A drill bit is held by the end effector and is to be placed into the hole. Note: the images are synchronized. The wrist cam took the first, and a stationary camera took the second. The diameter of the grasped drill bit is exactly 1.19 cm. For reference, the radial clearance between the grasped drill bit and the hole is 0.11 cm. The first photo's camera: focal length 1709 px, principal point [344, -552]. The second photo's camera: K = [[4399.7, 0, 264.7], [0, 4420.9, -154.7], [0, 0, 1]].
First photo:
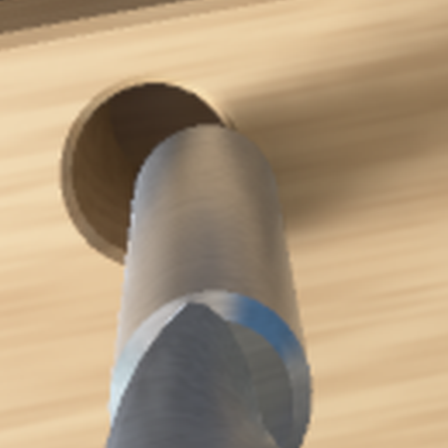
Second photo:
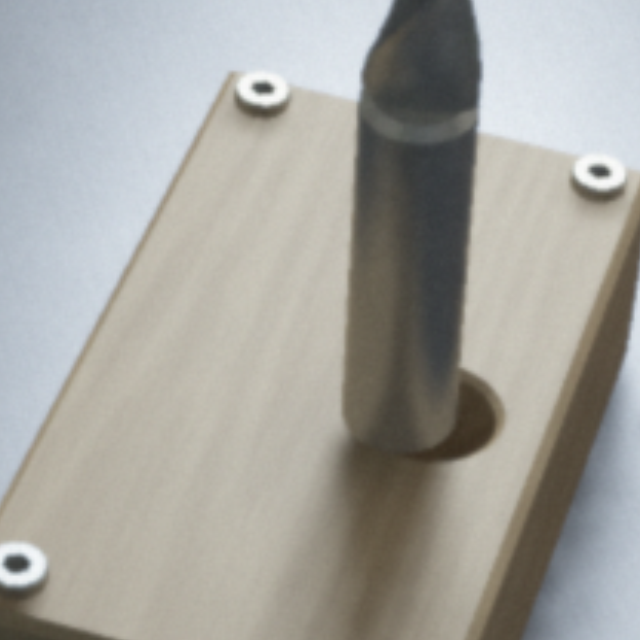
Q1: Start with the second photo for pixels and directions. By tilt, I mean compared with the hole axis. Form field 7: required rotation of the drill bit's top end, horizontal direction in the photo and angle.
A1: Right, 2°
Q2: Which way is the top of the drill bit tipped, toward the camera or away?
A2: toward
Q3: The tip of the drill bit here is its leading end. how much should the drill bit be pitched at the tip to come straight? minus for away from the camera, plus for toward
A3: +5°
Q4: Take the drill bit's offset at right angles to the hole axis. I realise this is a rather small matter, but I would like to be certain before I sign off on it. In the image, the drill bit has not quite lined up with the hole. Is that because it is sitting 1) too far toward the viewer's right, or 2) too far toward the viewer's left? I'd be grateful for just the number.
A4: 2
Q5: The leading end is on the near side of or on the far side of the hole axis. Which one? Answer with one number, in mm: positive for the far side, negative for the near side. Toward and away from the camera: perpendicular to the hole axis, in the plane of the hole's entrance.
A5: -4
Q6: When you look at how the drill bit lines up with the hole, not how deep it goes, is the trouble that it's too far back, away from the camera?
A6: No
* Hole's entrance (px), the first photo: [152, 171]
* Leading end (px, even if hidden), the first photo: [205, 196]
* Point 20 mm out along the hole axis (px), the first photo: [121, 240]
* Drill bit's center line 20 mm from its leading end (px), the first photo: [207, 272]
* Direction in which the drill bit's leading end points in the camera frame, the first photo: [-0.09, 0.16, 0.98]
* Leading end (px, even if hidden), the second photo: [398, 418]
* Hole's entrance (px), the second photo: [430, 410]
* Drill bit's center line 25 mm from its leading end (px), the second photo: [410, 241]
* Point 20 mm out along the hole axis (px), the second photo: [449, 260]
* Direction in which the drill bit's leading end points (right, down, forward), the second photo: [-0.03, 0.78, 0.62]
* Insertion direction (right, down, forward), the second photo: [-0.07, 0.82, 0.56]
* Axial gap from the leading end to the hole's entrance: 2 mm
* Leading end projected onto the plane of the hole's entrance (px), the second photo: [396, 431]
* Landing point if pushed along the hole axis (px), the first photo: [207, 191]
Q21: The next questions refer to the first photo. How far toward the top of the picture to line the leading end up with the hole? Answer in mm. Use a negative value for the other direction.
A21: 2
